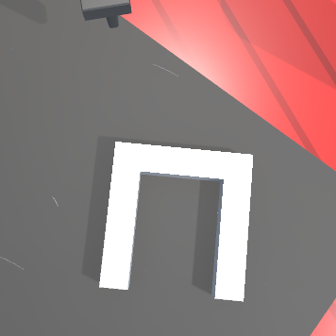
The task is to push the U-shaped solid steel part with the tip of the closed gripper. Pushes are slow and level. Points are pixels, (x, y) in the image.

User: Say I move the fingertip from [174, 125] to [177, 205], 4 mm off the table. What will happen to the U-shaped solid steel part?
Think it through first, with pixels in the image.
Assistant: In the image, it goes mostly down.
The center of mass is at [178, 206].
The push's line passes through the center of mass.
Pushing down, through the center of mass, slides it with almost no turn.
Answer: It slides along with almost no turn.
